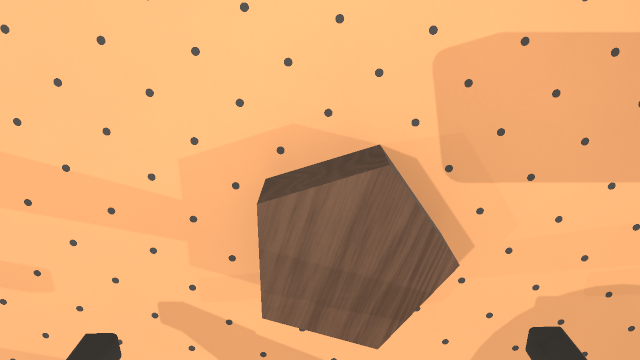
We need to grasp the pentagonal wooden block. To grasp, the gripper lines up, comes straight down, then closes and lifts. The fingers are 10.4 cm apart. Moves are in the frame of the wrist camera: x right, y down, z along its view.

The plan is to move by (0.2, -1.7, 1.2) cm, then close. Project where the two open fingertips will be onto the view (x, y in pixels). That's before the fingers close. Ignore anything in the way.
(146, 267) and (512, 261)

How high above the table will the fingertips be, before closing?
0.3 cm

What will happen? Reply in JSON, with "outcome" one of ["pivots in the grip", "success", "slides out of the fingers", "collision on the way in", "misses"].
{"outcome": "success"}
